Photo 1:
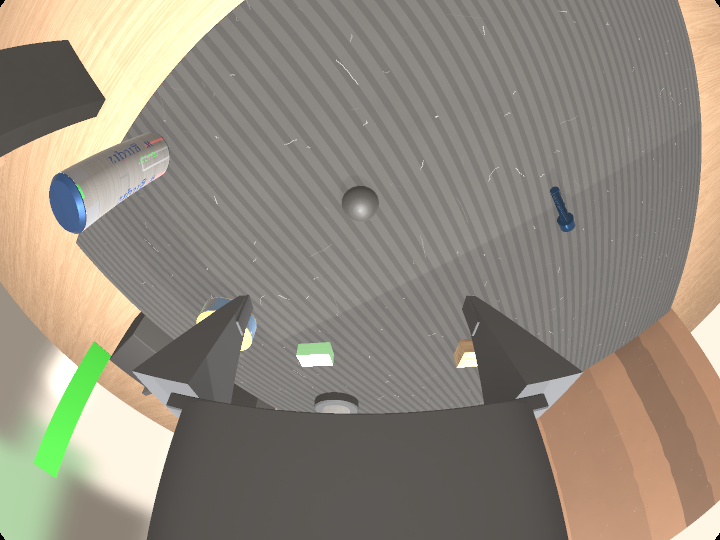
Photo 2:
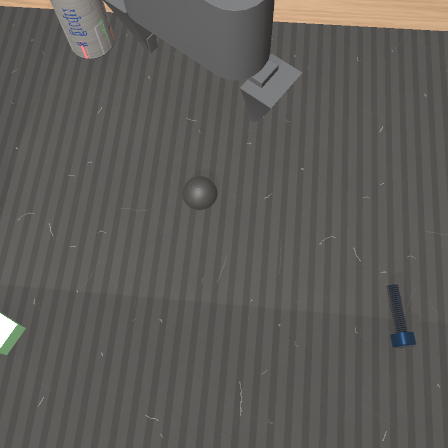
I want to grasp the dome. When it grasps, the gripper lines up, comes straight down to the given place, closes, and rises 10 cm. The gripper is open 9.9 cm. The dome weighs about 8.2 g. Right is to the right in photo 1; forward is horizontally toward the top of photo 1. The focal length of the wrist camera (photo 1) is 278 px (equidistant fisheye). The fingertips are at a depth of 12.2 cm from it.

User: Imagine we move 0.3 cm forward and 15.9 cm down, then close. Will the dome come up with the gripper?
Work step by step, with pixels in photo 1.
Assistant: Open fingertips: [305, 182] and [411, 182]
Their height above the table: 1.1 cm
Way in: clear.
Between the pads: nothing. They close 0.7 cm to the side of it.
Answer: No

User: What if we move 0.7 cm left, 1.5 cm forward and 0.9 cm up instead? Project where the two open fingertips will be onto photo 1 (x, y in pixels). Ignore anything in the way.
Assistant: [221, 288] and [462, 289]

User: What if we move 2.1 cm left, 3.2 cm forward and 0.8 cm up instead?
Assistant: [182, 255] and [435, 254]

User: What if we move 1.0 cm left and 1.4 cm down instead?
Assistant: [241, 283] and [437, 284]

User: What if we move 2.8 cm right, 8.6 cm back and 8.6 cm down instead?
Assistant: [333, 307] and [443, 306]
